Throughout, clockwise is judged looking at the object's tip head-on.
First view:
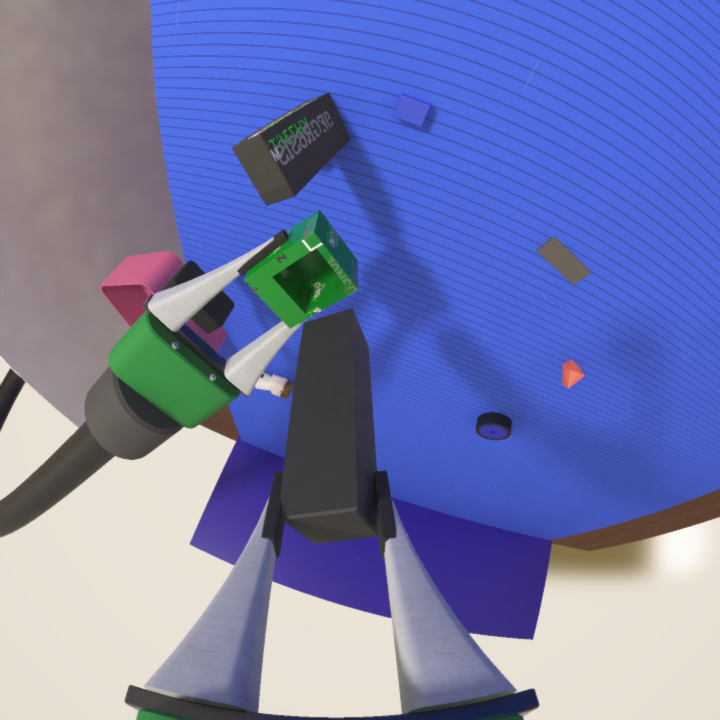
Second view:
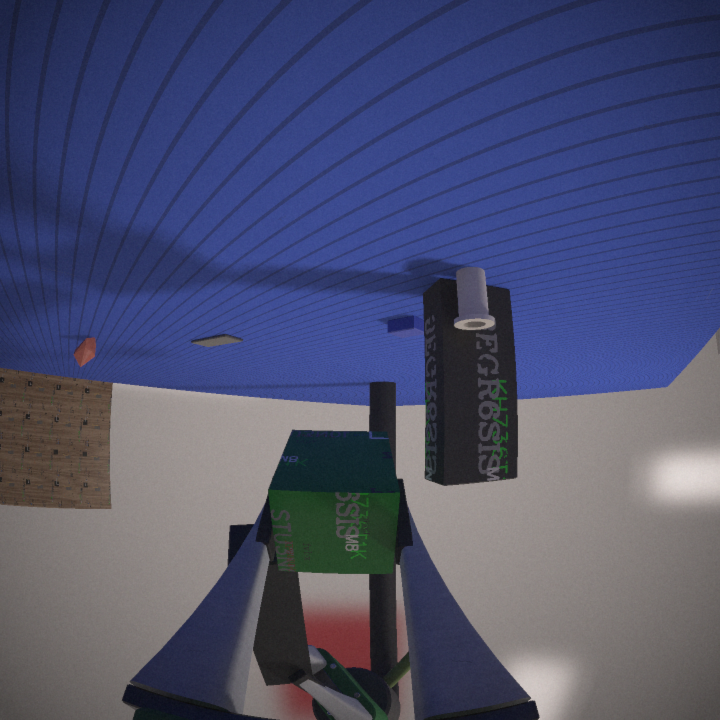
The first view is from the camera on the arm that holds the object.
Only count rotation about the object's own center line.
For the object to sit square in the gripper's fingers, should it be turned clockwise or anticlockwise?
Anticlockwise
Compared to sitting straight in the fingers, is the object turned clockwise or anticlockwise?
Clockwise
